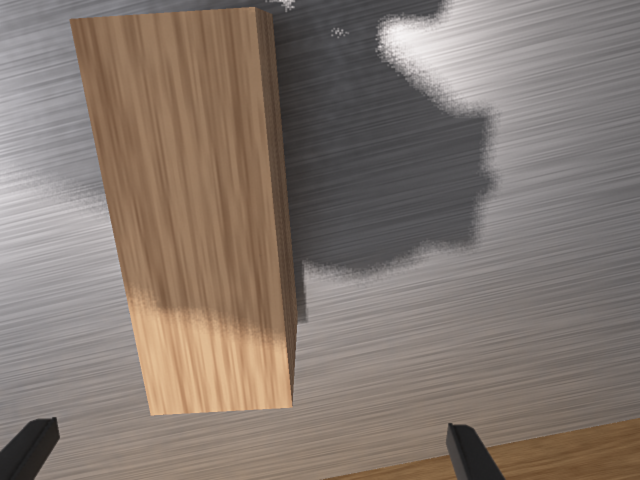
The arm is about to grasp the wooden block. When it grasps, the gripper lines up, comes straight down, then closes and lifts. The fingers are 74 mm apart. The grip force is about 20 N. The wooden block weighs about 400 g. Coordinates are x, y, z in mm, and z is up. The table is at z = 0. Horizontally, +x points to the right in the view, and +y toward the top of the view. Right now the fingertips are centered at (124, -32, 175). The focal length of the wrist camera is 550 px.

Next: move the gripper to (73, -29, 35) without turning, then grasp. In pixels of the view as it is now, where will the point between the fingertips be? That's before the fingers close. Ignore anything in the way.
(166, 202)

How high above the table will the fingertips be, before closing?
35 mm

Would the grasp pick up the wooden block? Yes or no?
No

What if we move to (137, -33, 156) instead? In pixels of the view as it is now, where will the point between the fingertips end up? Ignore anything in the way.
(319, 377)

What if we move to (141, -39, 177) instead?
(341, 466)
